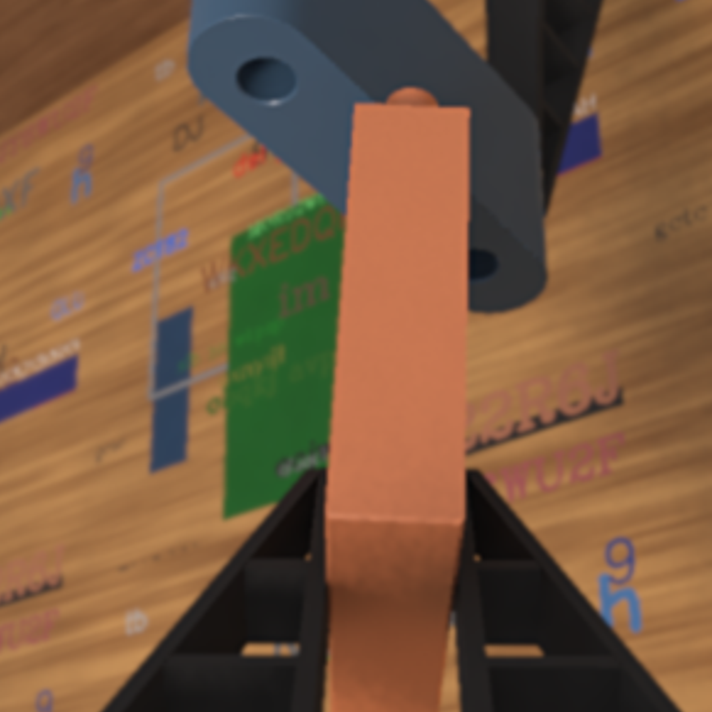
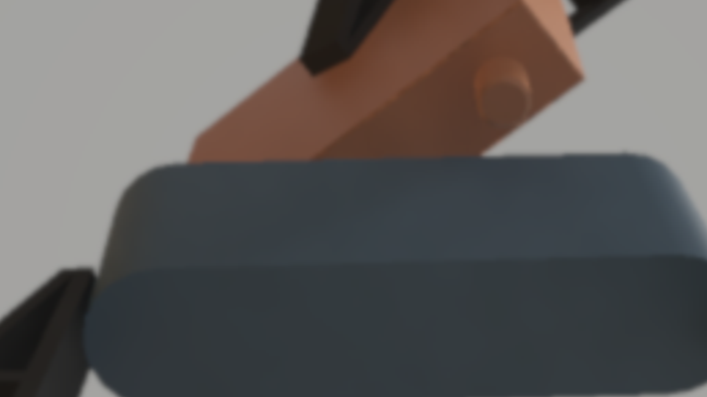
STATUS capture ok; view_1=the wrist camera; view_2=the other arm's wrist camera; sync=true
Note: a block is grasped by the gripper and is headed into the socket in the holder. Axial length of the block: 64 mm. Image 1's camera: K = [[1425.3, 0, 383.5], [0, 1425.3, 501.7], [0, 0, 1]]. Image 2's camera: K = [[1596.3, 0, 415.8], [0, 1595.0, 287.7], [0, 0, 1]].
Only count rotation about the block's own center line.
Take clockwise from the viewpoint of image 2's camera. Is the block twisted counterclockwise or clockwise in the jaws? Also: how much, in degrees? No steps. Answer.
counterclockwise, 1.4°
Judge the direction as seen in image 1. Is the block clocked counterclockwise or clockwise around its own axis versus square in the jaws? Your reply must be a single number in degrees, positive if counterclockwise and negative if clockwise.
-1.4
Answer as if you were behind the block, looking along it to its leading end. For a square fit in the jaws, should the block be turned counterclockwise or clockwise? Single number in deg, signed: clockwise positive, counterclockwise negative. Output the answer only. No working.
-1.4
